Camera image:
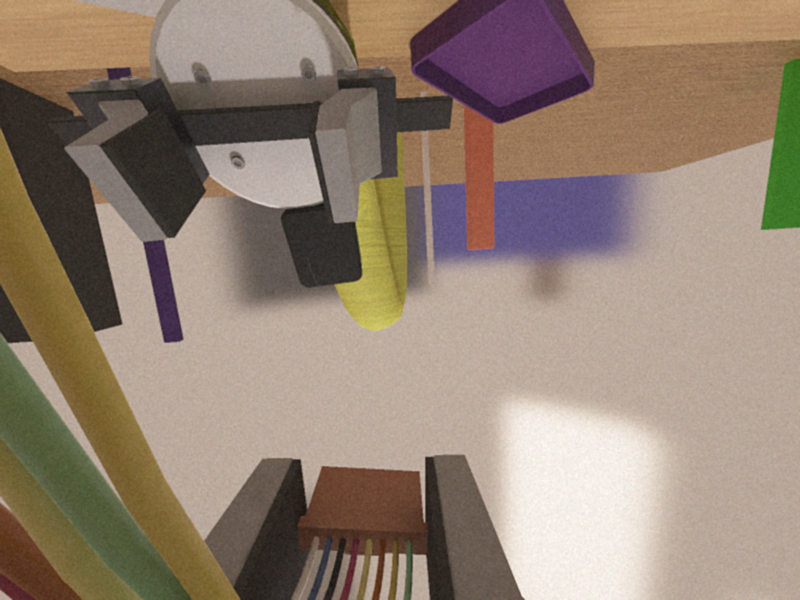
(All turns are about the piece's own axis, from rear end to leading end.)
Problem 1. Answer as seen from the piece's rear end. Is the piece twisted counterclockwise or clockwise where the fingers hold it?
clockwise
